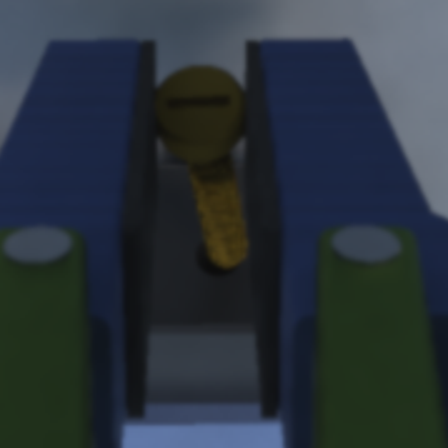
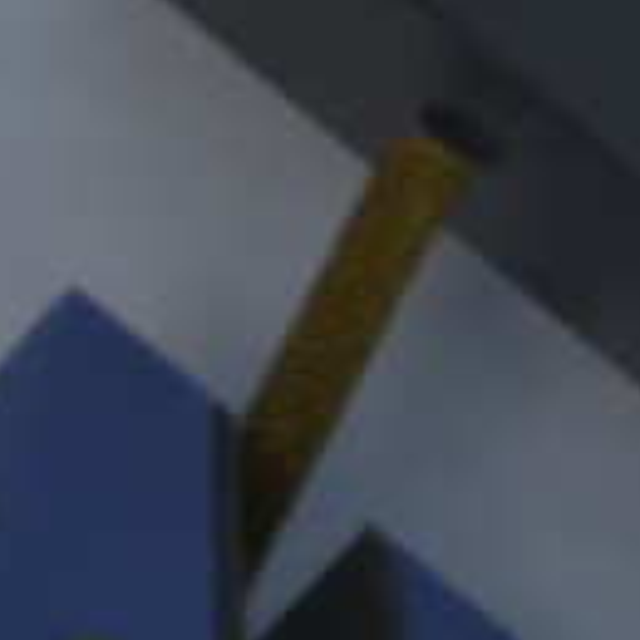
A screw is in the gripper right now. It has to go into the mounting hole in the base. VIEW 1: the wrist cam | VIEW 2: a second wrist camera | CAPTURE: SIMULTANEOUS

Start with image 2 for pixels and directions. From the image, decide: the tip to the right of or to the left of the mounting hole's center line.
Left
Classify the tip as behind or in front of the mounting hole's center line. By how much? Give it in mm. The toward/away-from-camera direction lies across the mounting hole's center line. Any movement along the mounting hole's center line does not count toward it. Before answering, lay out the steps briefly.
Image 2: tip at (426, 159), mounting hole at (461, 136)
Image 1: tip at (227, 247), mounting hole at (218, 255)
Let g be the gap along the axis, d the offset away from image 2's camera, and s the offset to the right in image 2
s ≈ -0.9 mm
In image 2 it looks 2.2 mm out along the axis: 0.92 g + 0.39 d = 2.2
In image 1 it looks 0.9 mm out along the axis: 0.46 g + 0.85 d - 0.24 s = 0.9
Solving: g = 2.7 mm, d = -0.6 mm
So: In front, 0.6 mm
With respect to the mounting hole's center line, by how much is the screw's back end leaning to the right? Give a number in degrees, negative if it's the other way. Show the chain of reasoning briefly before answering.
Tip at (426, 159)
20 mm back along its center line: (264, 468)
If it were straight, that would be at (231, 450)
The difference has a component of 37.6 px to the right
At about 18.95 px/mm, that's 37.6 / 18.95 = 2.0 mm
Its back end leans asin(2.0 / 20) = 6° that way, so its tip points to the left
So: 6
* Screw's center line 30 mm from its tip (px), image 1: (200, 117)
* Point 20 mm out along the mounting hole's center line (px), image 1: (217, 167)
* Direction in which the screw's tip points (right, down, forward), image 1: [0.12, 0.63, 0.77]
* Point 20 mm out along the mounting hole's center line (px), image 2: (270, 423)
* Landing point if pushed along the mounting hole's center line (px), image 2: (450, 123)
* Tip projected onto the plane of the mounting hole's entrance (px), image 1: (227, 258)
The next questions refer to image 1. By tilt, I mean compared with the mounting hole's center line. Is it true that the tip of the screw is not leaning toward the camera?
Yes
